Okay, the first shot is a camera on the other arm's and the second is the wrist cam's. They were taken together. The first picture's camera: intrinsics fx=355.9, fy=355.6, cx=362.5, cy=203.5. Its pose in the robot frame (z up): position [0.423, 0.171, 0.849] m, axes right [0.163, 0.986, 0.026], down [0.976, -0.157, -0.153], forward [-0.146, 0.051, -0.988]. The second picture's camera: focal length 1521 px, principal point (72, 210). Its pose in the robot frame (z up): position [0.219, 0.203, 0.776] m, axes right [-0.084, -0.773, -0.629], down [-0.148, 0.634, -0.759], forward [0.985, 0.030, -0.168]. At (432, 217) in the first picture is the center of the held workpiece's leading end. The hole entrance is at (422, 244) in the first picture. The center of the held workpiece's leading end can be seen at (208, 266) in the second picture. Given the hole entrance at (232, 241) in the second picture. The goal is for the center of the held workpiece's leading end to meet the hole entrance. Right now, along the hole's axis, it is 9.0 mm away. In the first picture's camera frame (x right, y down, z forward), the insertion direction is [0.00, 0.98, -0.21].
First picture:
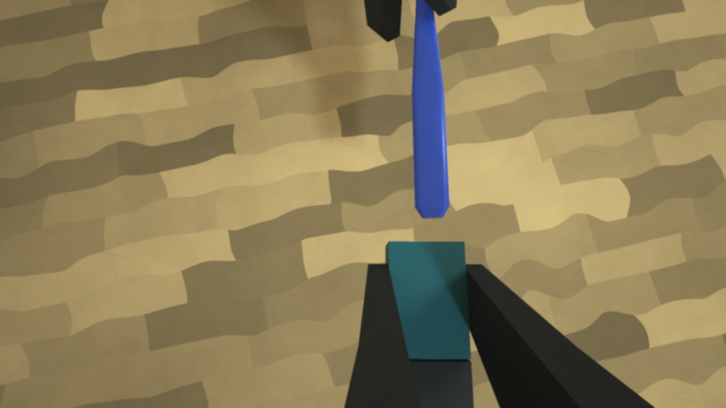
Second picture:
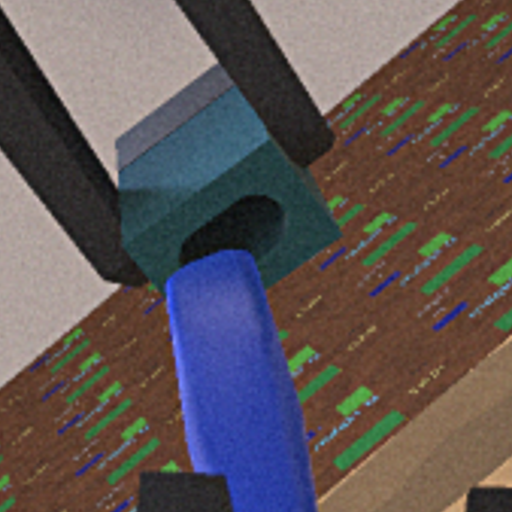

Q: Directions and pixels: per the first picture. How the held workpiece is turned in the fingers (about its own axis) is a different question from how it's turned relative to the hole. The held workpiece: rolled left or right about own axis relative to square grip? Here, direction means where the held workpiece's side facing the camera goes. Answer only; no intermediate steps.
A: right

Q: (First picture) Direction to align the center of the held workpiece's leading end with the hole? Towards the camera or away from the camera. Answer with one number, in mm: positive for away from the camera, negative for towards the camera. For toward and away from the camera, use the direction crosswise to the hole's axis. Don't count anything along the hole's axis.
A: 1

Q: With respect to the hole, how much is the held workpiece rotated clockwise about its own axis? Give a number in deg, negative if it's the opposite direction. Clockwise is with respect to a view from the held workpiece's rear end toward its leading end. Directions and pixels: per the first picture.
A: 15

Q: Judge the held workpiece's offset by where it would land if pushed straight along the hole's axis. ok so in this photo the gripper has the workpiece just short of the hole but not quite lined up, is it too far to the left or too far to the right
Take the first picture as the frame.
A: too far to the right
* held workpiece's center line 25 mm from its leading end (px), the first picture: (429, 150)
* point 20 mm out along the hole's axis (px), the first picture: (420, 189)
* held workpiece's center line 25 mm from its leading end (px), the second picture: (224, 339)
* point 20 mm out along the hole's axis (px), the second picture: (247, 292)
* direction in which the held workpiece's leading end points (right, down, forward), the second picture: [0.01, -0.30, 0.95]
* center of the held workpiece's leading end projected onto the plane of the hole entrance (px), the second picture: (203, 244)
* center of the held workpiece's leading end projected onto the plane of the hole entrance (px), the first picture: (433, 243)
